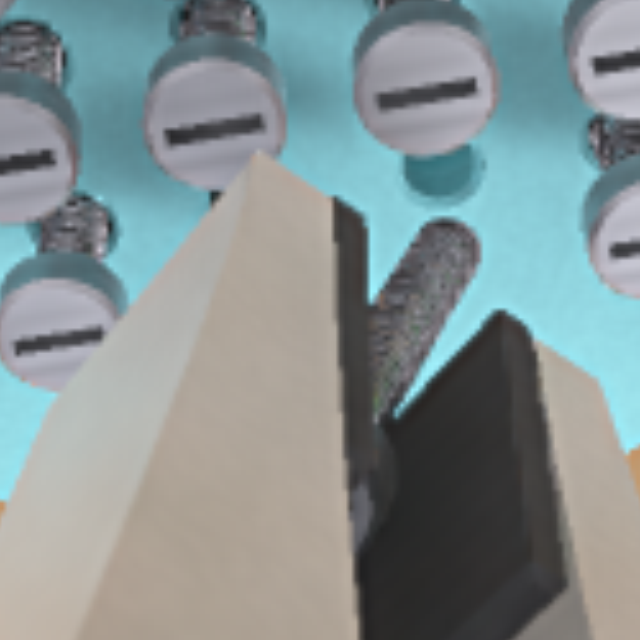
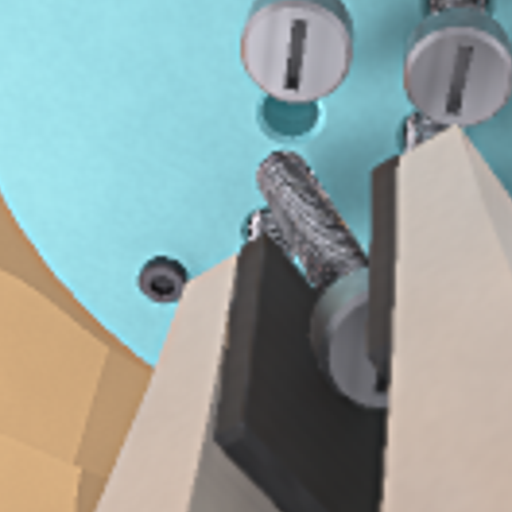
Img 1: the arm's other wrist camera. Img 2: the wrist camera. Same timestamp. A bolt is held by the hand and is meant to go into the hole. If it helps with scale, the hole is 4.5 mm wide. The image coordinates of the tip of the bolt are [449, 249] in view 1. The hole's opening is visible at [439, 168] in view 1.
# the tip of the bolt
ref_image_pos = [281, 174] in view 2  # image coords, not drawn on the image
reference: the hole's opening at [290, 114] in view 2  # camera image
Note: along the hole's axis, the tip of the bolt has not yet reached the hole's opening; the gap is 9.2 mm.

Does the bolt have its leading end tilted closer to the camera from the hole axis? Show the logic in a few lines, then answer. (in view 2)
Leading end at [281, 174]
20 mm back along its center line: [341, 274]
If it were straight, that would be at [255, 338]
The difference has a component of 66.2 px closer to the camera
At about 12.96 px/mm, that's 66.2 / 12.96 = 5.1 mm
Its tail end leans asin(5.1 / 20) = 15° that way, so its leading end points farther from the camera
Final answer: no
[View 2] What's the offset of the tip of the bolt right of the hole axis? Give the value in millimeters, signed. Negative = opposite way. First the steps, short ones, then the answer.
Leading end at [281, 174], hole at [290, 114]
Gap along the axis ≈ 9.2 mm
Pushed straight in, it lands at [291, 113]
Its miss has a component of 1.2 px right
Scale that way ≈ 12.91 px/mm
Offset = 1.2 / 12.91 = 0.1 mm
Final answer: 0.1
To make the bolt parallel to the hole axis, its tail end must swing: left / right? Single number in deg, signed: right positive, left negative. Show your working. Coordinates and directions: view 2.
Leading end at [281, 174]
20 mm back along its center line: [341, 274]
If it were straight, that would be at [255, 338]
The difference has a component of 73.9 px right
At about 16.04 px/mm, that's 73.9 / 16.04 = 4.6 mm
Its tail end leans asin(4.6 / 20) = 13° that way, so its leading end points left
Final answer: -13
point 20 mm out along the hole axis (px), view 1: [466, 361]
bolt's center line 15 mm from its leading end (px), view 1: [386, 351]
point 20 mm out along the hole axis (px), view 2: [267, 258]
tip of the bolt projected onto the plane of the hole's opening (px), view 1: [437, 167]
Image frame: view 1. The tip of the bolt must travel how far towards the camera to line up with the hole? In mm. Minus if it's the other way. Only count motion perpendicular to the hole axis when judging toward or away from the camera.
-0.1
